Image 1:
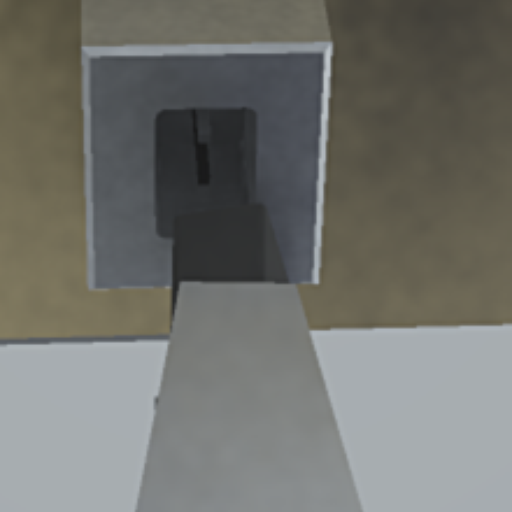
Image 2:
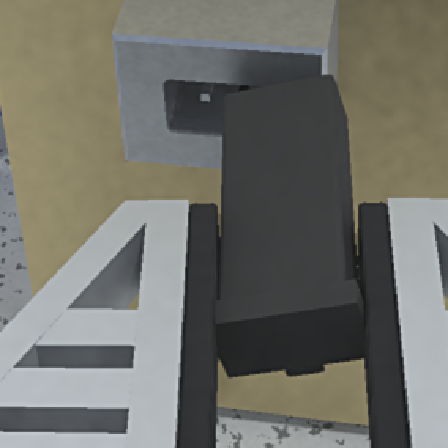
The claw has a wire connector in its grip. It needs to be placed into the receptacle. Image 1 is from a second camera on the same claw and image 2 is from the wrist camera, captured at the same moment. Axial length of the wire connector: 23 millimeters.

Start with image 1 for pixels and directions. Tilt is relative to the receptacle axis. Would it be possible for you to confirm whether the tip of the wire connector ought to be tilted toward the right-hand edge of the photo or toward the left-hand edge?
It ought to be tilted toward the left-hand edge.
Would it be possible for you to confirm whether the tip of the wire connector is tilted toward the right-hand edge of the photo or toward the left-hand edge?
It is tilted toward the right-hand edge.
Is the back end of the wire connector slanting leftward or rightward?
It slants leftward.
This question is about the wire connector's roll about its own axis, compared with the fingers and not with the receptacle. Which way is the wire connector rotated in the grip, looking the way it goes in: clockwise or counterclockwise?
counterclockwise
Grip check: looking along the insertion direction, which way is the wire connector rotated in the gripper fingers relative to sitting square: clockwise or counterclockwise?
Counterclockwise
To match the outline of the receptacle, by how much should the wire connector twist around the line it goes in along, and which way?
Clockwise, 14°.
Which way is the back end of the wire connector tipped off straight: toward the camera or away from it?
The back end is tipped away from the camera.
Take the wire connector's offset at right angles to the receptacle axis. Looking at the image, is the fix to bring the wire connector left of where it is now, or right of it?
The fix is to bring it left.
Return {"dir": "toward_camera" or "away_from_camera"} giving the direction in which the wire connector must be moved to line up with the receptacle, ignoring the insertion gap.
{"dir": "toward_camera"}
